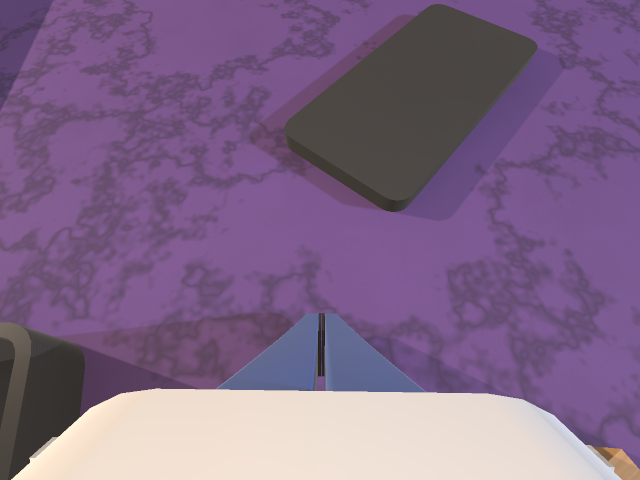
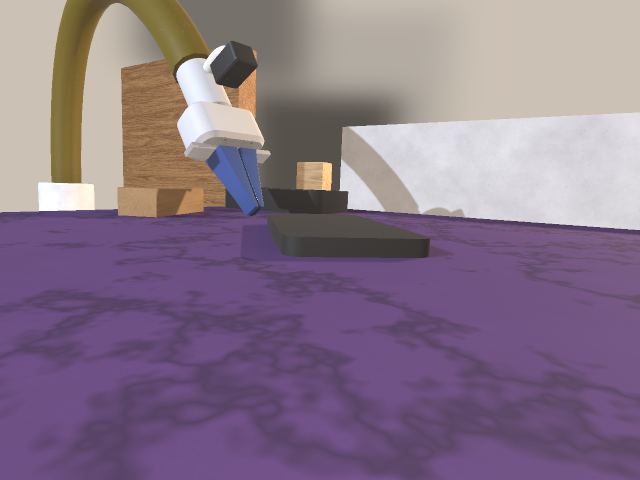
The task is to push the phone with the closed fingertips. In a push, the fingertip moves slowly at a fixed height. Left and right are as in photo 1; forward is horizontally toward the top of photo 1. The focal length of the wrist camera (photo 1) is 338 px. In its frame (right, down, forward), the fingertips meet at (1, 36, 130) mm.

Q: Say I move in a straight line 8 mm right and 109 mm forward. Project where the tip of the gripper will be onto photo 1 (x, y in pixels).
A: (336, 129)

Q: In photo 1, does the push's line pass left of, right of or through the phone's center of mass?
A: Left of it

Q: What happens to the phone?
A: It slides, and turns clockwise by about 10° (seen from above).
